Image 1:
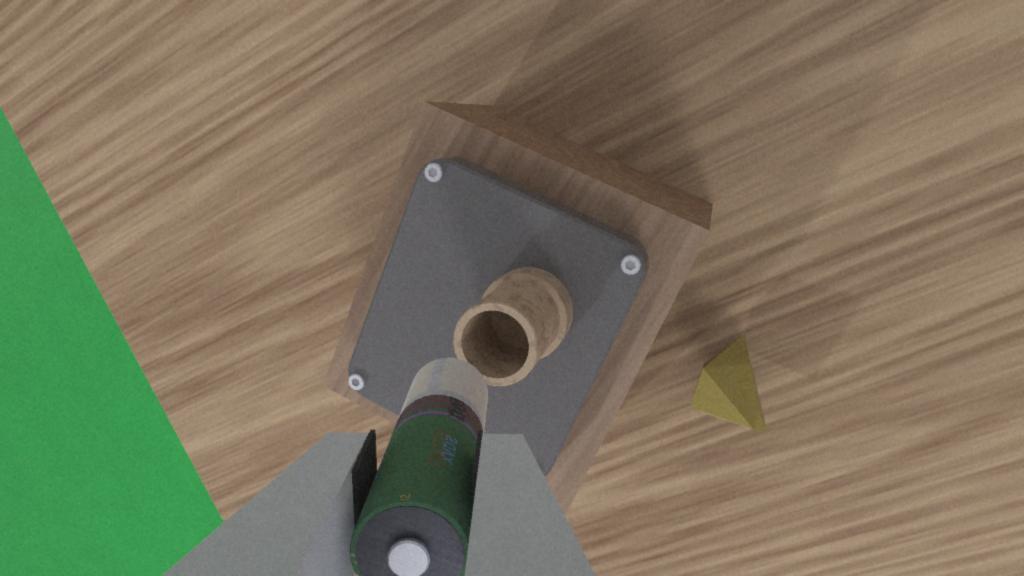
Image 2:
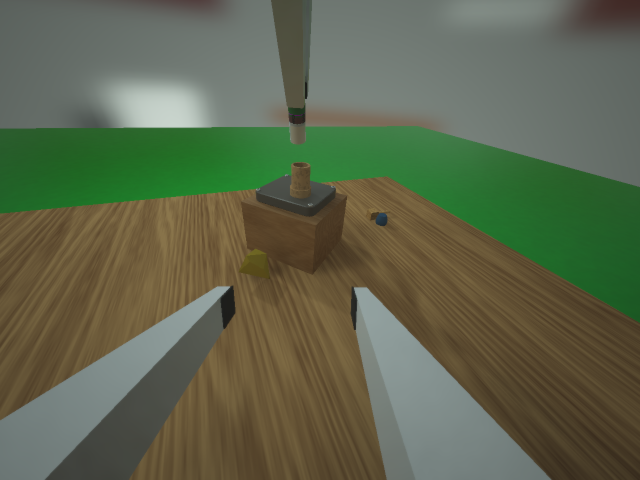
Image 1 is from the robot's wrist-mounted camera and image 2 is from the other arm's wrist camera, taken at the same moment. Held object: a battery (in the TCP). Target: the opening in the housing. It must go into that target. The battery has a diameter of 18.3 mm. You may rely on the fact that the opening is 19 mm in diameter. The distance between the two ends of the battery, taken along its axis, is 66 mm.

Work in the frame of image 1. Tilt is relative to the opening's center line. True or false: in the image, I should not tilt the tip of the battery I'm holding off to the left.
True
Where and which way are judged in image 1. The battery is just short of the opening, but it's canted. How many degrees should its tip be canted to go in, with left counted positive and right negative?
-15°
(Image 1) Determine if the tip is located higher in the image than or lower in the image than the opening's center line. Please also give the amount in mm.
Lower, 4.3 mm
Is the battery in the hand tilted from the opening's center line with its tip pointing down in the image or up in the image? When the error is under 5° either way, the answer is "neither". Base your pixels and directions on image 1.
neither
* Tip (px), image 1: [449, 393]
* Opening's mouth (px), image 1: [494, 344]
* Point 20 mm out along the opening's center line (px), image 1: [470, 368]
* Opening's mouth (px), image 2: [300, 164]
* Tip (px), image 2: [298, 140]
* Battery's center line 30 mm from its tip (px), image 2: [296, 114]
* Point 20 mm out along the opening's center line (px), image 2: [301, 147]
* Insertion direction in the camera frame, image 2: [-0.06, 0.82, 0.57]
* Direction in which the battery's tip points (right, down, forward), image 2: [-0.03, 0.65, 0.76]
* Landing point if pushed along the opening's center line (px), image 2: [297, 163]
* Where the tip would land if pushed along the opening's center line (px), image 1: [484, 358]
